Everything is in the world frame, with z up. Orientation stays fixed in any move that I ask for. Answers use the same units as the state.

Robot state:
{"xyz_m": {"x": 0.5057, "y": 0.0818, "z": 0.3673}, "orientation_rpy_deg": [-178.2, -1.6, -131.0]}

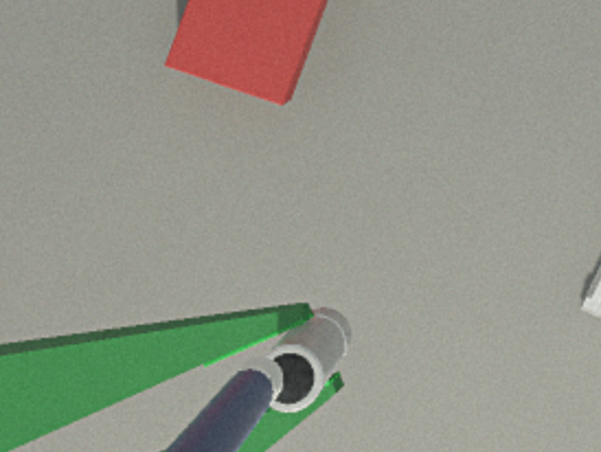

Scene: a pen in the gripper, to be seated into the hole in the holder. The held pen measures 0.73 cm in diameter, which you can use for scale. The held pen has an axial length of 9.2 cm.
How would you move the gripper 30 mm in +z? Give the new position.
{"x": 0.5057, "y": 0.0818, "z": 0.3973}

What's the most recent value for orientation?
[-178.2, -1.6, -131.0]
